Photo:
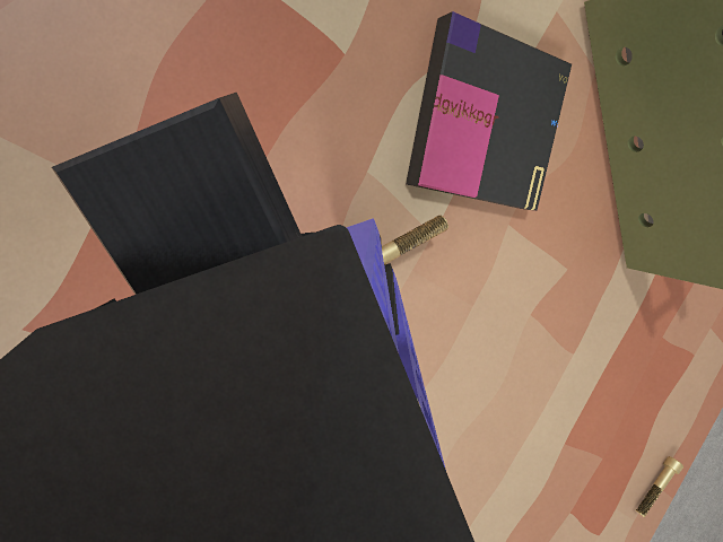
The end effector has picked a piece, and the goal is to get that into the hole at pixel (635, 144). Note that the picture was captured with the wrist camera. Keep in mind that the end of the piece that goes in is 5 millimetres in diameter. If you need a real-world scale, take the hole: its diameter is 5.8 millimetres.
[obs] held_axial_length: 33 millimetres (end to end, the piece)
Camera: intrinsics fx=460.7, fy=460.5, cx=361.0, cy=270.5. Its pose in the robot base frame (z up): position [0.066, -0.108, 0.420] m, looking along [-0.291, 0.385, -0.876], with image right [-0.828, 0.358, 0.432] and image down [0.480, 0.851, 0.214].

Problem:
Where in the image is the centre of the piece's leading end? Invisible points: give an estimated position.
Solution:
(443, 222)
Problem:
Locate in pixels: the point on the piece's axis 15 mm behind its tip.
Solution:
(399, 246)
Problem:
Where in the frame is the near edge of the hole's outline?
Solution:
(642, 140)
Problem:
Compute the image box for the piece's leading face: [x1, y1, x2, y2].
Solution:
[438, 214, 448, 229]
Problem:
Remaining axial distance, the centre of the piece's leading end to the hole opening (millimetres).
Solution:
81.1 mm
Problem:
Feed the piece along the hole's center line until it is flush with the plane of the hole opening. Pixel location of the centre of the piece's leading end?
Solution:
(630, 113)
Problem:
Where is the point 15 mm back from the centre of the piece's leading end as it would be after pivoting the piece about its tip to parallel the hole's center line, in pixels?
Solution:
(401, 246)
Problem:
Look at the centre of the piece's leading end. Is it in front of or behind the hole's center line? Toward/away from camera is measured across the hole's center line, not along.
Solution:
in front
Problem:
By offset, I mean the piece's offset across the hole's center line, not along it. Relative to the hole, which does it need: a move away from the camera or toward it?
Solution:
away
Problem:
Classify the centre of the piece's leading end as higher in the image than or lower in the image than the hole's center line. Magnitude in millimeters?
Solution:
9.7 mm higher
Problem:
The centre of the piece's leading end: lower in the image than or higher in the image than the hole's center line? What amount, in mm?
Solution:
9.7 mm higher
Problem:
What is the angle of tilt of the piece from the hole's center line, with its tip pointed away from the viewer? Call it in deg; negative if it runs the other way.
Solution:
-2
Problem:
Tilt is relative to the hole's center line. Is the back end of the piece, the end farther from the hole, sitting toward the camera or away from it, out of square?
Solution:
Away from it
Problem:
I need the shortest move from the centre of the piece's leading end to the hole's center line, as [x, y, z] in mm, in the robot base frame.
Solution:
[0.0, 10.7, 0.2]
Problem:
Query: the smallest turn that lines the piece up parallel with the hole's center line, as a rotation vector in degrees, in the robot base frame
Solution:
[0, -2, 0]
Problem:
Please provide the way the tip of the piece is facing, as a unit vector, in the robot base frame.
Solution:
[-1.00, 0.00, 0.04]
